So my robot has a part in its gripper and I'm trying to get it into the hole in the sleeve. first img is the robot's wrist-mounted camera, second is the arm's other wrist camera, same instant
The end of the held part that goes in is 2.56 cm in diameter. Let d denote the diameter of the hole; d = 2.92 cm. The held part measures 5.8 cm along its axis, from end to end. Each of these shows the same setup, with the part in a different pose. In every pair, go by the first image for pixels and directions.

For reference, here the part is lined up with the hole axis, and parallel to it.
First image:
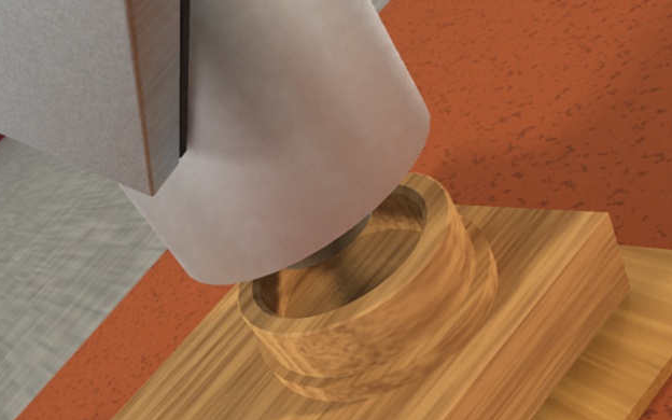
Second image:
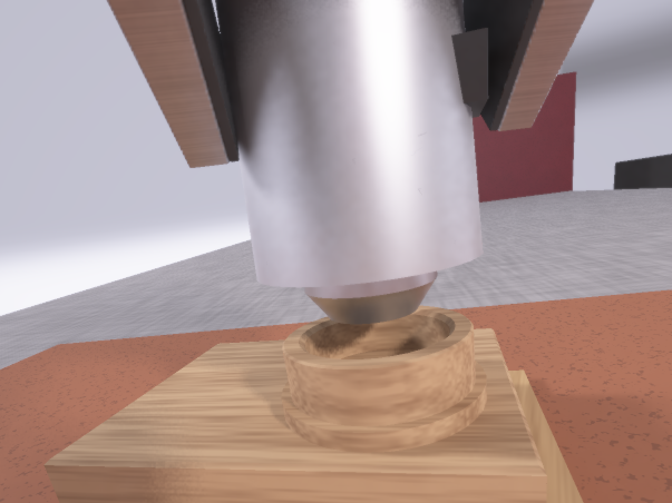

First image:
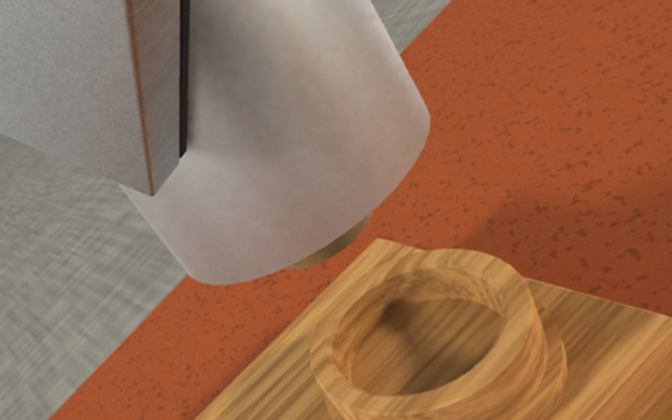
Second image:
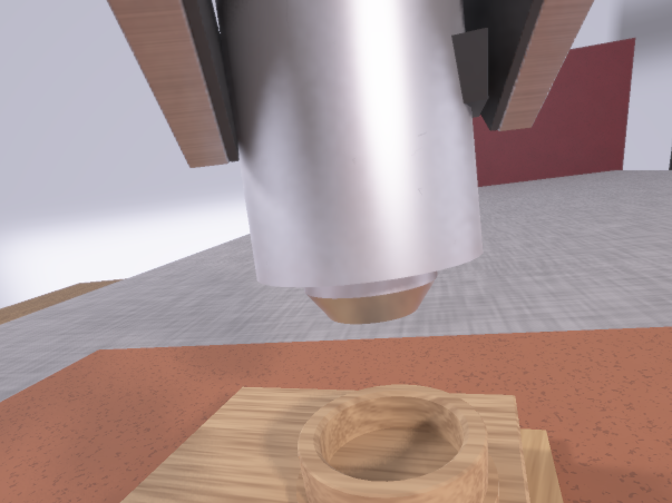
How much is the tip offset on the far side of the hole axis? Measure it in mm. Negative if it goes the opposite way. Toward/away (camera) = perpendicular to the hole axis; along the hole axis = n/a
+4.4
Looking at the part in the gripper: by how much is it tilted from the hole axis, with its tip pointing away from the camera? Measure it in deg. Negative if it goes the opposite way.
-2
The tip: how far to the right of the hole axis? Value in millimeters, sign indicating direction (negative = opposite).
-4.8
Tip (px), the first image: (320, 230)
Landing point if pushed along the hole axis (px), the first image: (374, 321)
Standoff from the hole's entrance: 23.2 mm

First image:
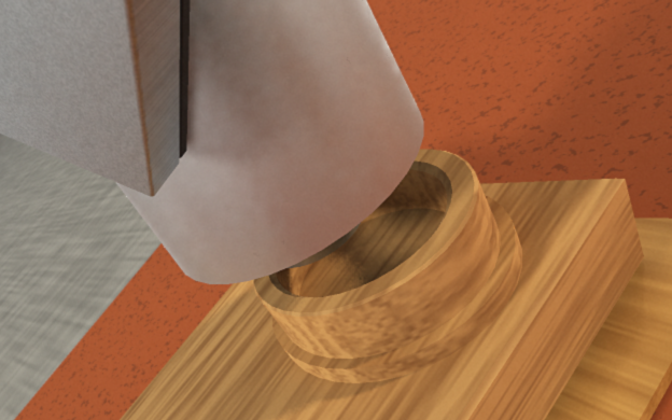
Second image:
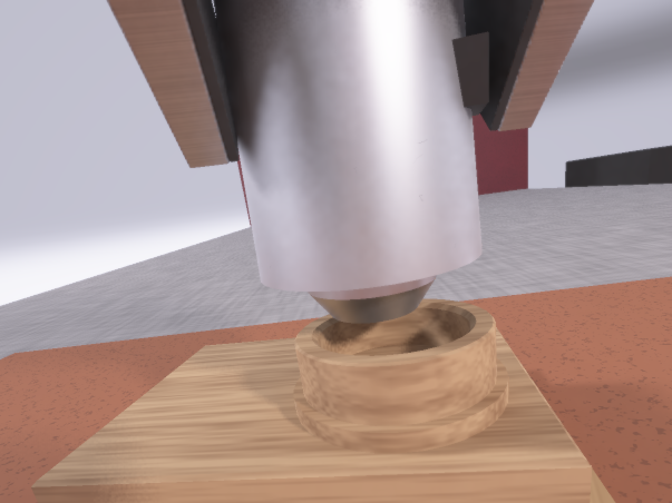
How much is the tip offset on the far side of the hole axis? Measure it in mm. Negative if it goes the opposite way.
+1.7
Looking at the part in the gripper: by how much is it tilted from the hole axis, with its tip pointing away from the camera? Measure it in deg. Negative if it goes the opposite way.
+2
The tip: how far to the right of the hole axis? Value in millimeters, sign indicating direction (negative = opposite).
-5.3
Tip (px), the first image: (312, 229)
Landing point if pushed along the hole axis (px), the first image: (319, 239)
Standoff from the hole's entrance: 2.3 mm
